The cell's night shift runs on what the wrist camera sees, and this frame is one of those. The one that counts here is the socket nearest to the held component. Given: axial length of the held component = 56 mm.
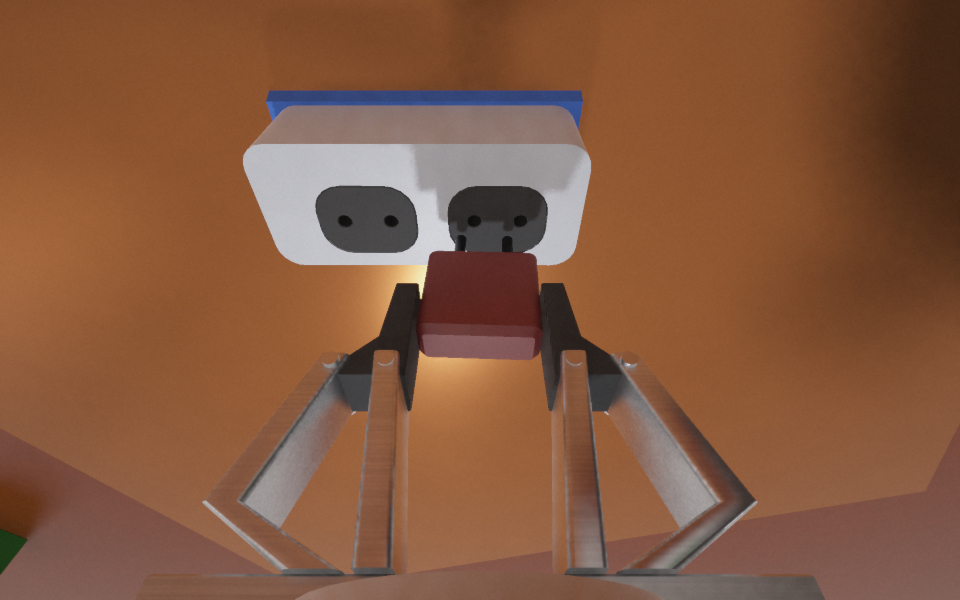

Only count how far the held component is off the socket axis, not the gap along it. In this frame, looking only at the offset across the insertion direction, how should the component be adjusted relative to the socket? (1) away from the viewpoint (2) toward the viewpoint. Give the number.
2
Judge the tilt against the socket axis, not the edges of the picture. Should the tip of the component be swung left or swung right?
It should be swung left.
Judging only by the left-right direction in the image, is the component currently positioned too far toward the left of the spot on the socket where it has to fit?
Yes
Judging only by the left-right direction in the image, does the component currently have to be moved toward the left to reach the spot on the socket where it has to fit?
No
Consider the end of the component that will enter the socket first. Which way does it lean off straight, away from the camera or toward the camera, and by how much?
Toward the camera, 2°
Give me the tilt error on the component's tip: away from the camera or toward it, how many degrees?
Toward the camera, 2°
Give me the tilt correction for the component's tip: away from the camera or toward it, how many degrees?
Away from the camera, 2°
